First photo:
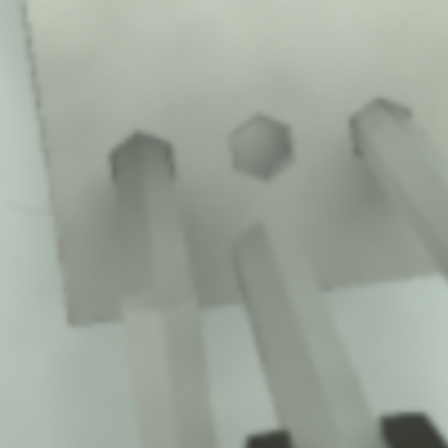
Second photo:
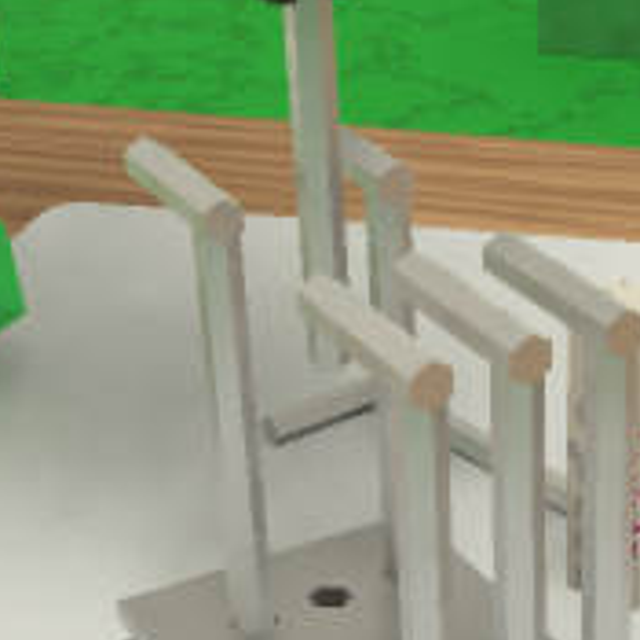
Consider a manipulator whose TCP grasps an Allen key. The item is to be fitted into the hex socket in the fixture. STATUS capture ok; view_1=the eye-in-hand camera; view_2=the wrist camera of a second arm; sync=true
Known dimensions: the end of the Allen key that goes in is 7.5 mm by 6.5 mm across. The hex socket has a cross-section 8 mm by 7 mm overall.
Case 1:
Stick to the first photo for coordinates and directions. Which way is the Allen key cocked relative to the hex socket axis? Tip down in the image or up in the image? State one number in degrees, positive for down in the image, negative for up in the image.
0

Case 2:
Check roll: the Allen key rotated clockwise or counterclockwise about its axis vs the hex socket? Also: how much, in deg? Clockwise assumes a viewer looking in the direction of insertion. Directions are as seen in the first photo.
0 degrees

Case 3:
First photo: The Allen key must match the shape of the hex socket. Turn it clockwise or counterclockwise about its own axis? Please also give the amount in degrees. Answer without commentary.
0 degrees

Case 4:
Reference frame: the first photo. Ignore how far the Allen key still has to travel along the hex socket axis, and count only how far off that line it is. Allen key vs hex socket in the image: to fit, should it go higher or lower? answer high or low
high

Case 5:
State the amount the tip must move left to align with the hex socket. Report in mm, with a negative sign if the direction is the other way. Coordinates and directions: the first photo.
-3.4

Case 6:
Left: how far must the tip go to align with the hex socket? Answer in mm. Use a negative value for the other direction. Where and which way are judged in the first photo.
-3.4
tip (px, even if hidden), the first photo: [265, 253]
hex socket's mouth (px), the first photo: [262, 149]
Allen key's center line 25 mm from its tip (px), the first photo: [289, 322]
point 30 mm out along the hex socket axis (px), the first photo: [286, 202]
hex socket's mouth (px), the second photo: [330, 595]
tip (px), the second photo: [330, 362]
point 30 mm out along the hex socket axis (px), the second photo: [320, 446]
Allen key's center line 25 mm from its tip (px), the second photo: [321, 221]
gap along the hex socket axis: 44.4 mm
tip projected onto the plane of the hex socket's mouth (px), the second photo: [345, 585]
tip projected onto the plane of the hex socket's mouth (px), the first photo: [234, 164]

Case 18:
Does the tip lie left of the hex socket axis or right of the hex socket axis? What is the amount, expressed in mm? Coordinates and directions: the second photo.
2.8 mm right

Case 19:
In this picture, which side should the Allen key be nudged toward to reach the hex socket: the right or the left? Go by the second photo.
It should be nudged toward the left.
